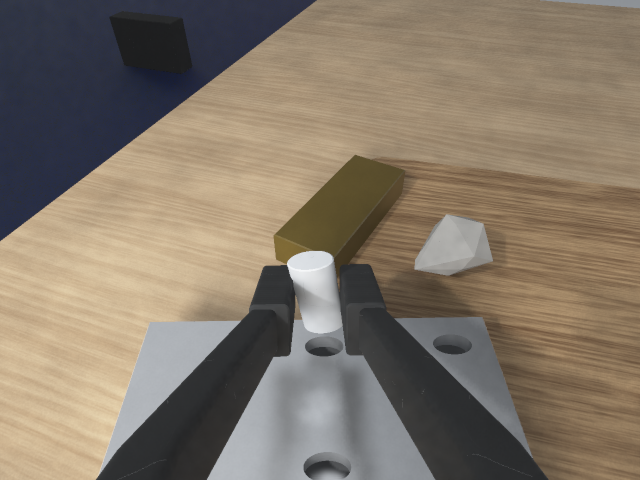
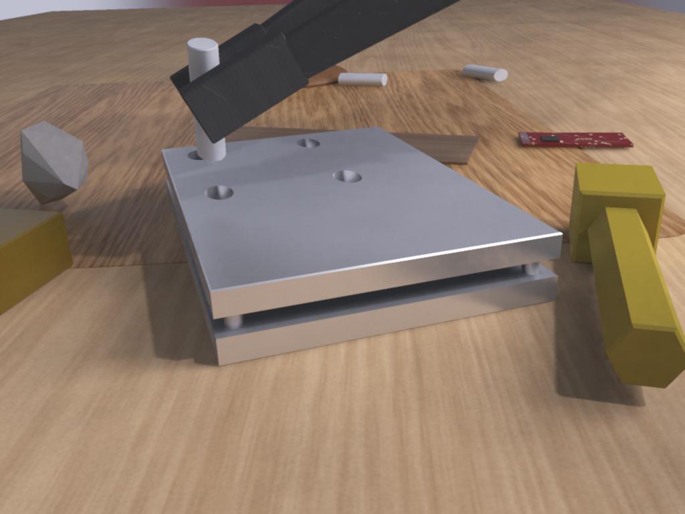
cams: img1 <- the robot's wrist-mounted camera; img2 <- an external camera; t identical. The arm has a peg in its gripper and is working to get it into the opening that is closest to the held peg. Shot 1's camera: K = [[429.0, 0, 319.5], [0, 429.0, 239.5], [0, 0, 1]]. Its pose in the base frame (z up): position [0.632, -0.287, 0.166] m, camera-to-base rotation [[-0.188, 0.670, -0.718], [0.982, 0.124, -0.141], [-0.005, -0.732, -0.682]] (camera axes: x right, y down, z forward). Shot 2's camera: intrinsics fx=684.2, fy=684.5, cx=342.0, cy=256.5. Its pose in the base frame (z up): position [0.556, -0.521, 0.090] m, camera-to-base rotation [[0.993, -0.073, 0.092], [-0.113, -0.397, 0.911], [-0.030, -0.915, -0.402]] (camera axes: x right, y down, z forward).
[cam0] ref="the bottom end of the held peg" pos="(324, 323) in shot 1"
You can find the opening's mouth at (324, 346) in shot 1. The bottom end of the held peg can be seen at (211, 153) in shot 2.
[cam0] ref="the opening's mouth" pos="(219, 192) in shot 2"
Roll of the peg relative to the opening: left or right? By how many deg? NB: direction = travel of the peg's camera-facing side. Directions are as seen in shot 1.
0°
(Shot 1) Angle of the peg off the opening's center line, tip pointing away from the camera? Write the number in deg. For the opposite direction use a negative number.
1
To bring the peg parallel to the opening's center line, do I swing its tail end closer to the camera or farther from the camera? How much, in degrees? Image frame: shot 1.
Farther, 1°
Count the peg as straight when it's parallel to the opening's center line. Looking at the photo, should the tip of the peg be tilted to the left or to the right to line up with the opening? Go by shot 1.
To the left.
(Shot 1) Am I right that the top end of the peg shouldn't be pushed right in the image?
No
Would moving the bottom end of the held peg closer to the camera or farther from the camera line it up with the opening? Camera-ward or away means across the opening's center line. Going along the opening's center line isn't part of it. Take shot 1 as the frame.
Closer
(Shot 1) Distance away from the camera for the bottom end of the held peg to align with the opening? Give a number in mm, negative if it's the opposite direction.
-1
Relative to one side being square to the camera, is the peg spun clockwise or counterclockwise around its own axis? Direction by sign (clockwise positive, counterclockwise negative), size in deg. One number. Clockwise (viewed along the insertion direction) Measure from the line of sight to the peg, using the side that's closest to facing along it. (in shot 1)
9
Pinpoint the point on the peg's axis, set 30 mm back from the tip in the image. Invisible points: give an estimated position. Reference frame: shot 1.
(312, 269)
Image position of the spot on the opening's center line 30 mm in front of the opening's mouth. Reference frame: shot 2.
(209, 100)
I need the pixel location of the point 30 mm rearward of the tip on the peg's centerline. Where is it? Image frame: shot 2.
(203, 58)
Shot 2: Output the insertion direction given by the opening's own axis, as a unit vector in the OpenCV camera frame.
[0.03, 0.92, 0.40]
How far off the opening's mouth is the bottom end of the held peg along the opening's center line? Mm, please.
13 mm
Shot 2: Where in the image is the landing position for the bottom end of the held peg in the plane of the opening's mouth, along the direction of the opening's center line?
(215, 192)
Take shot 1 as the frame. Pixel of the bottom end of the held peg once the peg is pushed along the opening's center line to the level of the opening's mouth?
(324, 343)
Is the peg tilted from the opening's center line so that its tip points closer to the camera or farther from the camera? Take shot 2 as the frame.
Farther
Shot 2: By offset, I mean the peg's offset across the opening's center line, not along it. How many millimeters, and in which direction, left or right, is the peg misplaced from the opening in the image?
1 mm, left
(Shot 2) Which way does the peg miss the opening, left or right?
left
